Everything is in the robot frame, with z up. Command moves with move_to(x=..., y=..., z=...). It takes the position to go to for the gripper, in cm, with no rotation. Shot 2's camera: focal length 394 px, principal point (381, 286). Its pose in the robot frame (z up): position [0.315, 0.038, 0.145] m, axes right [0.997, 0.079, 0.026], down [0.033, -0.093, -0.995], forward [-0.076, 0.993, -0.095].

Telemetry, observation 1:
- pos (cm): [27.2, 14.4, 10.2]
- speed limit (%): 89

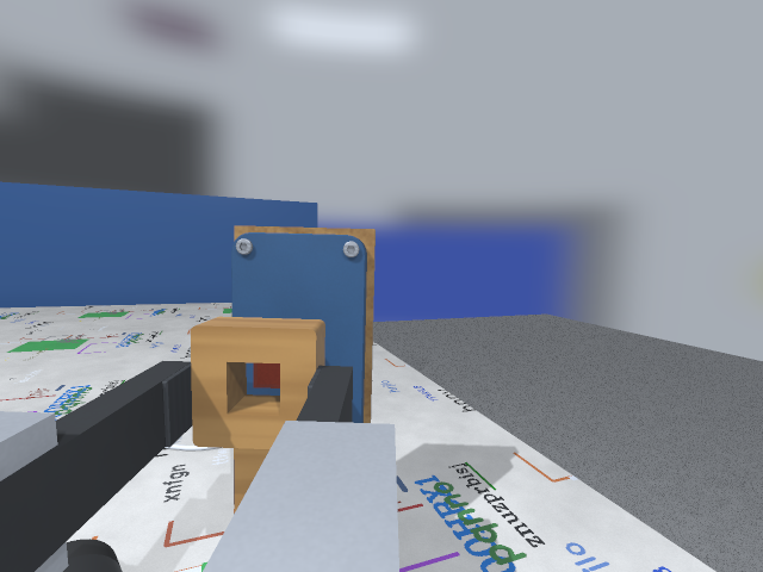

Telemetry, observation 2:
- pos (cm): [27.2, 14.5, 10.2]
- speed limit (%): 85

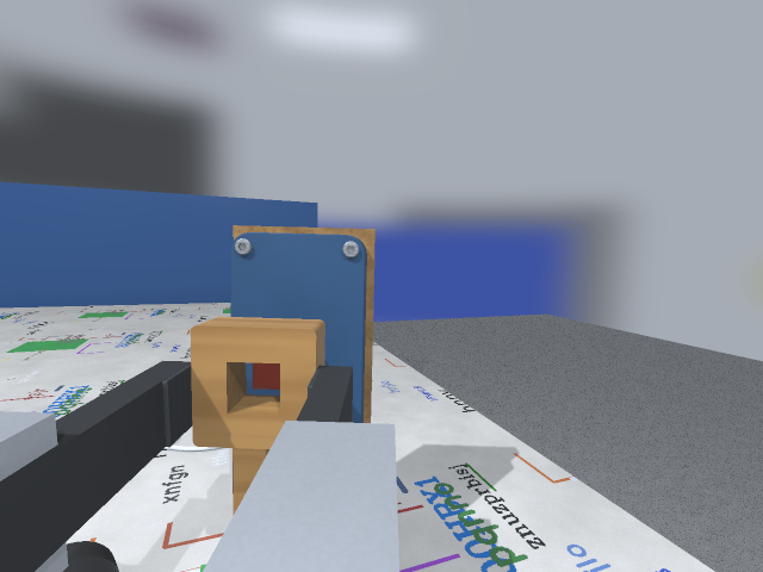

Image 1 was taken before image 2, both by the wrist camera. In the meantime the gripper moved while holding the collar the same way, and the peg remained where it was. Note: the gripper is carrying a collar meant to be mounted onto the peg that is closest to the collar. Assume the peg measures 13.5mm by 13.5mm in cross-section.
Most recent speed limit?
85%

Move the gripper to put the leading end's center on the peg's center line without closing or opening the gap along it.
move_to(x=27.2, y=14.5, z=10.2)
